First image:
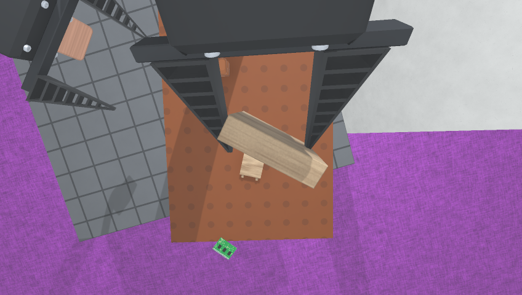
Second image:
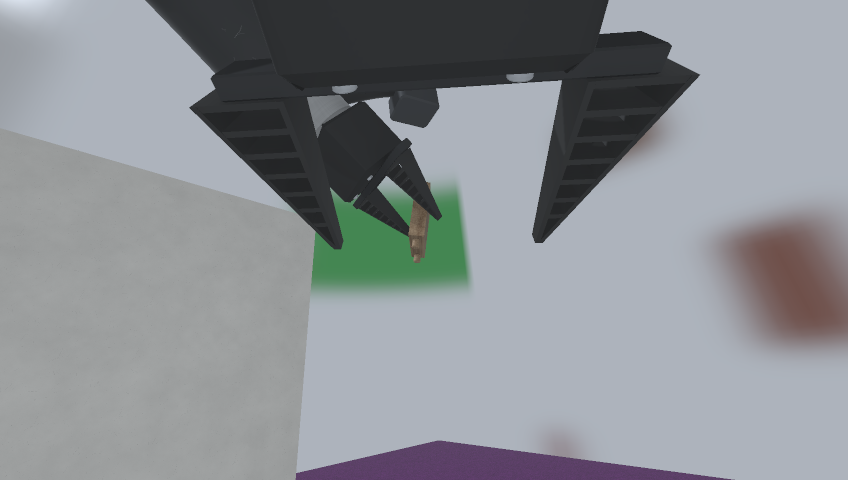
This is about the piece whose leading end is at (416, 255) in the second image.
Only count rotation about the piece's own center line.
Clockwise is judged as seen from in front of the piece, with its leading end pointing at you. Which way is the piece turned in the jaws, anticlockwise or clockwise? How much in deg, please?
29.7° anticlockwise
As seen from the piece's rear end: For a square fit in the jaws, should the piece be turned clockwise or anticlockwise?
anticlockwise
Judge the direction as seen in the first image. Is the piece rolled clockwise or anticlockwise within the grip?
clockwise
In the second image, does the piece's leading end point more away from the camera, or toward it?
toward
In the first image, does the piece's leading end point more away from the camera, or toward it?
away
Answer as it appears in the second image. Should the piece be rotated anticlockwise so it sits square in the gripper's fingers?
no
